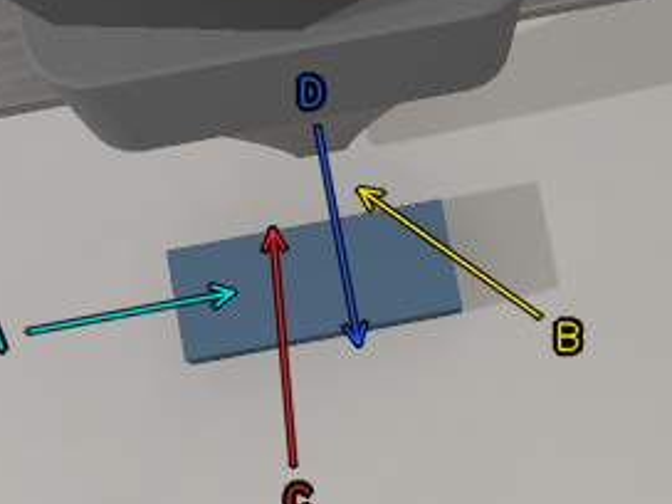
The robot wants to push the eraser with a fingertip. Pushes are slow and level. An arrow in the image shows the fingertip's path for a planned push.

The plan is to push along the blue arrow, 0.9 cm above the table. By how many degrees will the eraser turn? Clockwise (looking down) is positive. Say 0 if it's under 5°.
32
